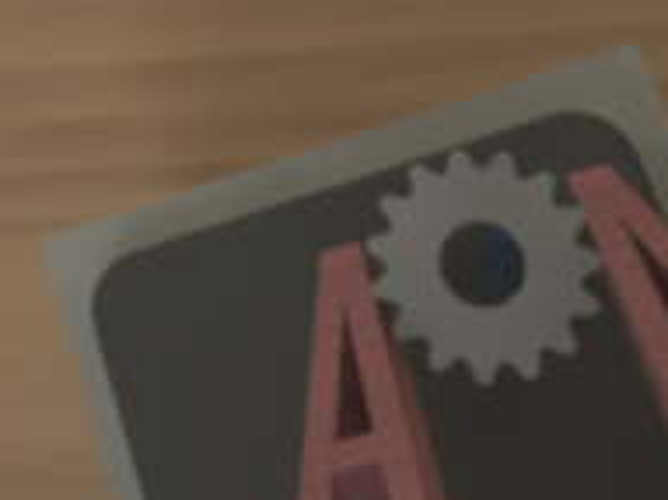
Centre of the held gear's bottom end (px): x=483, y=264
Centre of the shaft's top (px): x=511, y=263
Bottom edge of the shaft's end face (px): x=514, y=298
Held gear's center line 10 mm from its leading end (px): x=482, y=264
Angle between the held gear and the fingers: 47°
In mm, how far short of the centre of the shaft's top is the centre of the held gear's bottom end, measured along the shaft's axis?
Can't tell exactly when looking along the axis: roughly 0 to 4 mm. A look from the side would settle it.
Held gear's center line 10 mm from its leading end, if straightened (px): x=481, y=264
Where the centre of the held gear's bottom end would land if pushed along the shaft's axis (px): x=483, y=264
